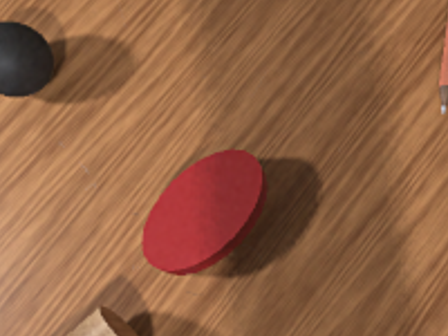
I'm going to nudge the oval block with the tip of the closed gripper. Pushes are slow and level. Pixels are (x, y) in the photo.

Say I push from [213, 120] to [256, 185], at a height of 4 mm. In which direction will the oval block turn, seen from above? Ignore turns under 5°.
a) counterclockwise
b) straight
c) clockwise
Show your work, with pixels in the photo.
In the photo, it goes mostly down.
The center of mass is at [207, 212].
The push's line passes right of the center of mass.
Pushing down, right of the center of mass, turns it clockwise.
Answer: c
